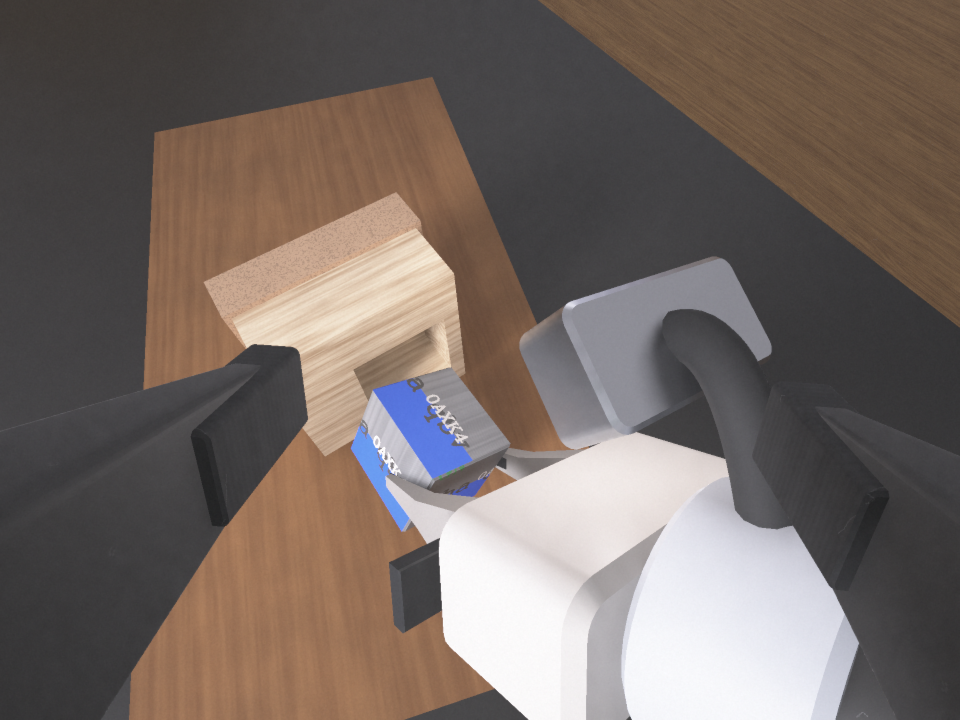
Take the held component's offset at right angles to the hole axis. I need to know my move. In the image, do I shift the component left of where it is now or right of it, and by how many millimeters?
Right of it, 13 mm
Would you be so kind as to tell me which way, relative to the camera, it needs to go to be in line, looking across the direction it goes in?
Away from the camera
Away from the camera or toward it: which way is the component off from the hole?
toward
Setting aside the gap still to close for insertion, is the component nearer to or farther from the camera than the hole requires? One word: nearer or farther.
nearer
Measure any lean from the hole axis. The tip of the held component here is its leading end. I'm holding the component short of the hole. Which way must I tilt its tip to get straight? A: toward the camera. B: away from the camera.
B
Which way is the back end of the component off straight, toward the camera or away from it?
Away from the camera, by 2°.
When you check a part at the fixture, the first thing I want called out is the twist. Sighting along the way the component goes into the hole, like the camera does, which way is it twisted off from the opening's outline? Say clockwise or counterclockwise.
clockwise
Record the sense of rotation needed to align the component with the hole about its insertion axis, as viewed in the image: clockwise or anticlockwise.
anticlockwise
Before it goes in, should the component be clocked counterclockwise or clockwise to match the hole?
counterclockwise
